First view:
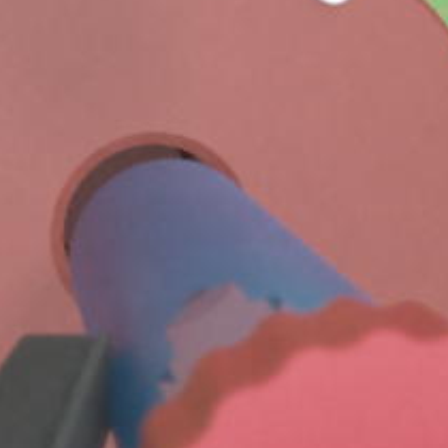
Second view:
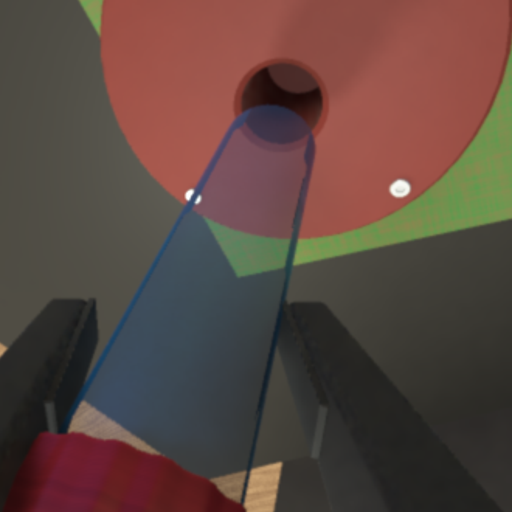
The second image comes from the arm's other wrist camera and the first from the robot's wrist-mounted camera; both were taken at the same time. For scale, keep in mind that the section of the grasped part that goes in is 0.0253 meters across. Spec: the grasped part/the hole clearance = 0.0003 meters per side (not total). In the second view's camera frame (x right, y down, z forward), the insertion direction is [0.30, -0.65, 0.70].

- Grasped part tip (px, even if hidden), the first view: (166, 253)
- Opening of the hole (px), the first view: (152, 232)
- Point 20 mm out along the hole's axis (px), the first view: (170, 253)
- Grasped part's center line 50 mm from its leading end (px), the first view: (226, 347)
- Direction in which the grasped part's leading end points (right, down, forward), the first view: [-0.28, 0.00, 0.96]
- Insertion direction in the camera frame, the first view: [-0.29, 0.02, 0.96]
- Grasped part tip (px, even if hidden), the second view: (268, 149)
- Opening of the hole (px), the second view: (279, 108)
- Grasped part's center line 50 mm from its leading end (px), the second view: (228, 258)
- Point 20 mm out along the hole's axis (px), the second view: (268, 135)
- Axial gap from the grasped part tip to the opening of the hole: 26.2 mm
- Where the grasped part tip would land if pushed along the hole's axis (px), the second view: (283, 112)
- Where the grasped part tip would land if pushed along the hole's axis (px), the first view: (143, 225)
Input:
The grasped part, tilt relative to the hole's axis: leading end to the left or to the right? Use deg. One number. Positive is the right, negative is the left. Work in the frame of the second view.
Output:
0
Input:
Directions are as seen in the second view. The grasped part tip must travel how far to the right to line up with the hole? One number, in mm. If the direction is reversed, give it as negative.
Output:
-1.6
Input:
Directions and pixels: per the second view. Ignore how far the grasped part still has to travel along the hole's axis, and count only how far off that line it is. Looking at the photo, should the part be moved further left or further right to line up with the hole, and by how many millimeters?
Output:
Further left, 1.6 mm
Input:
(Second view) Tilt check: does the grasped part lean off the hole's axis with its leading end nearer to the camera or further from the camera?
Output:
Further
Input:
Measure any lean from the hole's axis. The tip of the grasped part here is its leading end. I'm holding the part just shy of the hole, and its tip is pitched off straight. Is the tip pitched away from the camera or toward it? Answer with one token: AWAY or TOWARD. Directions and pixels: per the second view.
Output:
AWAY
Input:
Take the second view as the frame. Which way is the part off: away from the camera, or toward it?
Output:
away
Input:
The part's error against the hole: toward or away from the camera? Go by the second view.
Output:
Away
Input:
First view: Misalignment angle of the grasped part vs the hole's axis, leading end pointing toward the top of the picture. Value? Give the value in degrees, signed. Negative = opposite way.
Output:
1
